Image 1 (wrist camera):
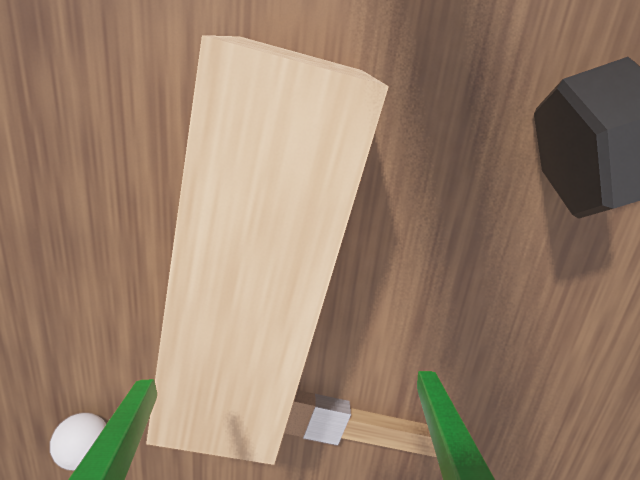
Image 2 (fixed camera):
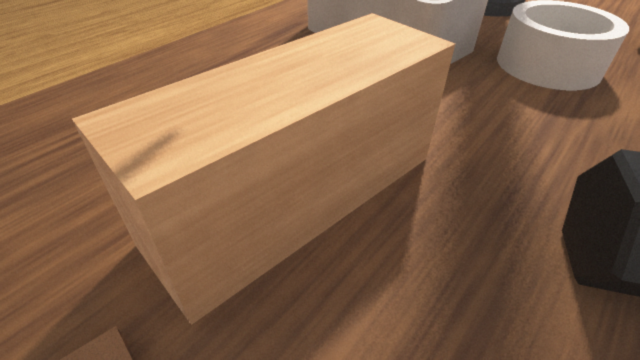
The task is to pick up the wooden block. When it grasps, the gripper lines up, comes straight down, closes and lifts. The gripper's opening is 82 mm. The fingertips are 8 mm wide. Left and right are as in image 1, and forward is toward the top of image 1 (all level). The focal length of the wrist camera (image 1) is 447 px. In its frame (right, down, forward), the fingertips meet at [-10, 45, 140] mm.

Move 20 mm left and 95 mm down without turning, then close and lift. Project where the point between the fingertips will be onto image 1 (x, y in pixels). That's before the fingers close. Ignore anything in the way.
[257, 252]

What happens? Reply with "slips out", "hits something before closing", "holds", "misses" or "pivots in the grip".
holds

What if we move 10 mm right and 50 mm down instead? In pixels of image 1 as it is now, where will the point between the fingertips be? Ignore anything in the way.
[316, 298]

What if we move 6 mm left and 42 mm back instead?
[272, 476]

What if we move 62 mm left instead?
[86, 386]

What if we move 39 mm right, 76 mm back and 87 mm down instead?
[367, 379]

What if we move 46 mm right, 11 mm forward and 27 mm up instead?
[463, 423]

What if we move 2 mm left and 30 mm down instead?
[286, 326]

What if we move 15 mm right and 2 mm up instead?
[333, 387]

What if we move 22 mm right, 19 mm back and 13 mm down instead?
[352, 396]
